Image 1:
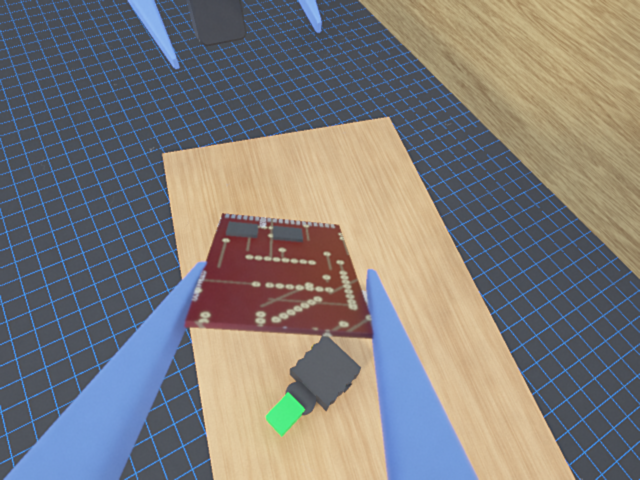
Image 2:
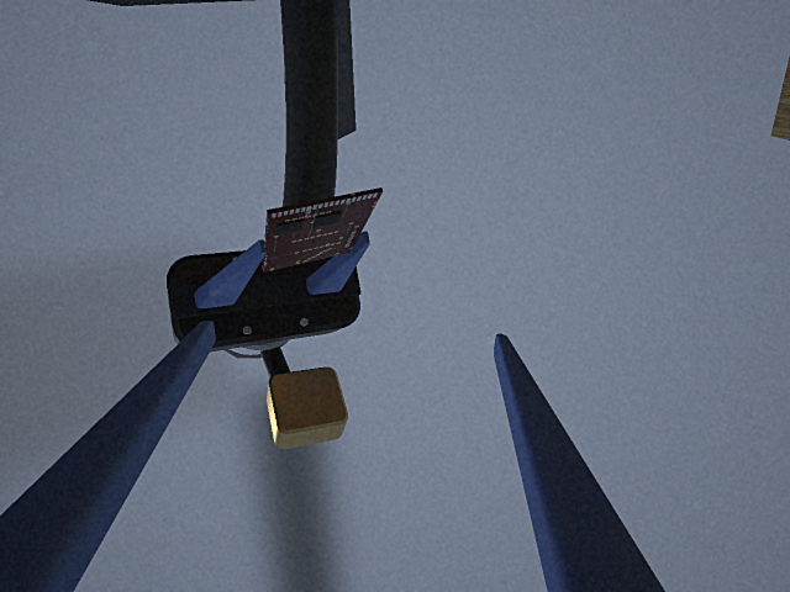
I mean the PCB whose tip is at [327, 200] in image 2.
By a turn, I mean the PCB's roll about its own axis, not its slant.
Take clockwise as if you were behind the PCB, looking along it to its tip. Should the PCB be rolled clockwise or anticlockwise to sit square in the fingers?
Anticlockwise
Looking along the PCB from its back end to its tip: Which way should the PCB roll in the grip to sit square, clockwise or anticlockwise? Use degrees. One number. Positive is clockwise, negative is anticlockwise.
-6
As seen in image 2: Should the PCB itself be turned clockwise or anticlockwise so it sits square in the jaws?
Clockwise
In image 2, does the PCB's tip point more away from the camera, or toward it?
Toward
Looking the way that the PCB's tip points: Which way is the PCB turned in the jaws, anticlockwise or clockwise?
Clockwise
